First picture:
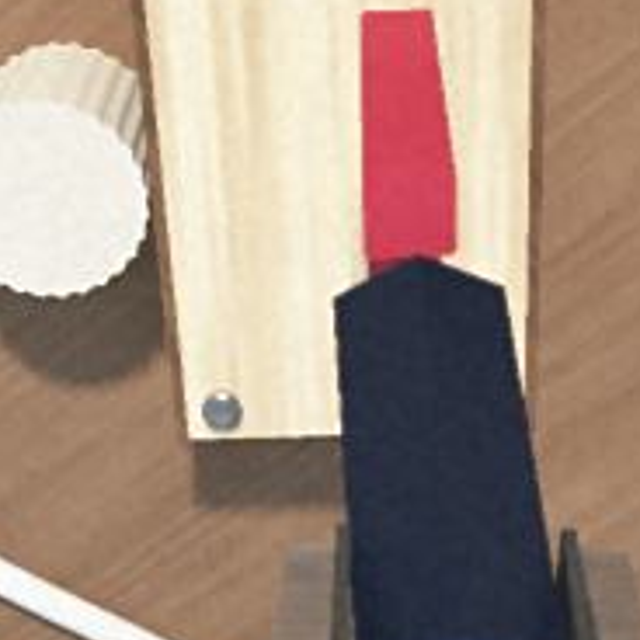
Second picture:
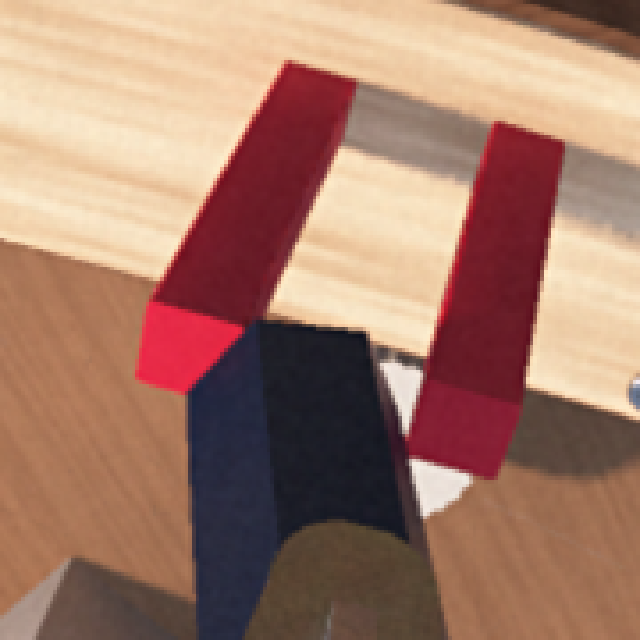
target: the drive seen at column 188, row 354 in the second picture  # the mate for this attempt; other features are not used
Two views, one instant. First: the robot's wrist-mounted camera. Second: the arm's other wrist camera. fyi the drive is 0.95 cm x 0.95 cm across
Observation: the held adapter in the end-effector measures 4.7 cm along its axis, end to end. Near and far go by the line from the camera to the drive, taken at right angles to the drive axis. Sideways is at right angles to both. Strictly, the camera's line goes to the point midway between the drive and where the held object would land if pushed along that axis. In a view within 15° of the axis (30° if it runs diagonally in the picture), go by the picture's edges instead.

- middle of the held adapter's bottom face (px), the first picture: (418, 326)
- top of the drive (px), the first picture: (409, 214)
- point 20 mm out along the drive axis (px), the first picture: (416, 299)
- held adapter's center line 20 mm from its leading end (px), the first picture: (435, 469)
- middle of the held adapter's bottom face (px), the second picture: (293, 400)
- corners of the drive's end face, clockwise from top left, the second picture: (147, 300), (244, 327), (228, 406), (134, 380)
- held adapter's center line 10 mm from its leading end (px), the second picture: (302, 469)
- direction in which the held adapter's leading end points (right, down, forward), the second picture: [-0.22, -0.67, 0.71]
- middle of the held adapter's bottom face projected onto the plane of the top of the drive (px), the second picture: (301, 380)
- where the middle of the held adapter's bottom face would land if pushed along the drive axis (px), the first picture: (417, 312)

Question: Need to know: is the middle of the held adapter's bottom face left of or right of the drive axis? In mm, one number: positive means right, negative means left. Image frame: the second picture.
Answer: 10.8

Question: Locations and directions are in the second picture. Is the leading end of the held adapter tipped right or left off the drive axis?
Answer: left

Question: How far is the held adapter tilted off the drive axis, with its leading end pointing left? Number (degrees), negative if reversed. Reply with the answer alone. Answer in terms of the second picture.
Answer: 16
